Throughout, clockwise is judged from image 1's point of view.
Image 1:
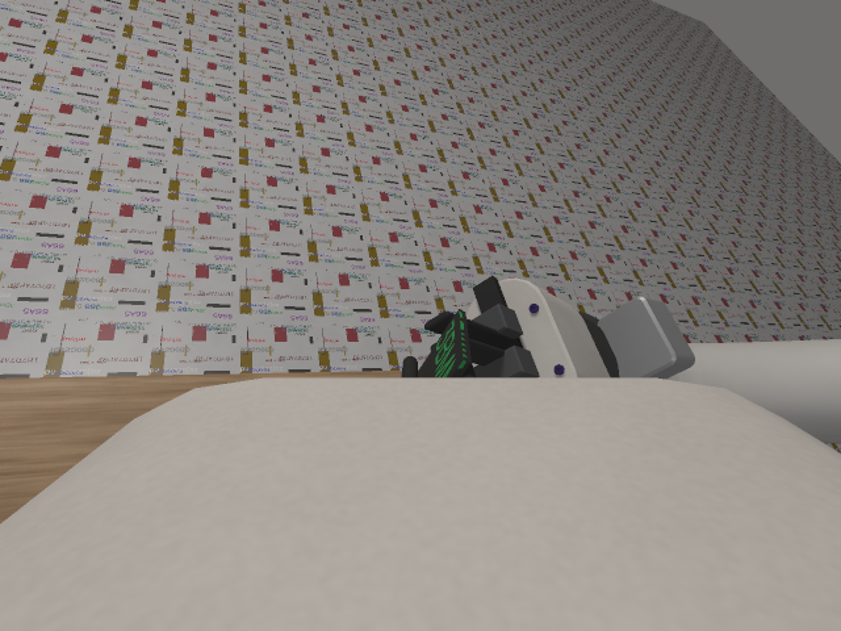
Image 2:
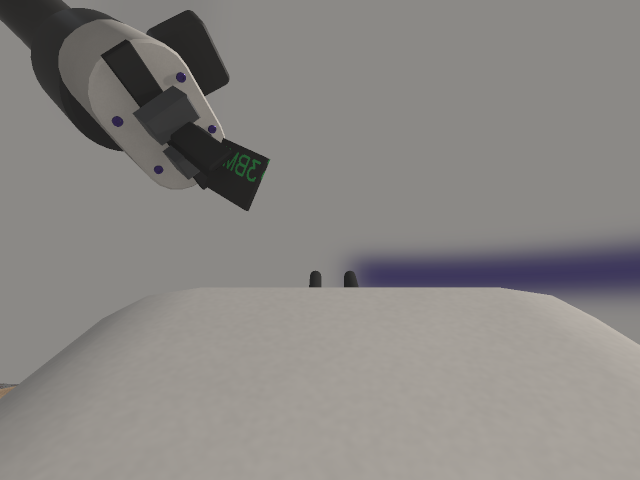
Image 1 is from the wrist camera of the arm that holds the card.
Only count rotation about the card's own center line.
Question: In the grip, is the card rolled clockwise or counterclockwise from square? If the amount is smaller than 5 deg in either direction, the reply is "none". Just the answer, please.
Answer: Clockwise
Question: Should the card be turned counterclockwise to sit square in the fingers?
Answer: Yes
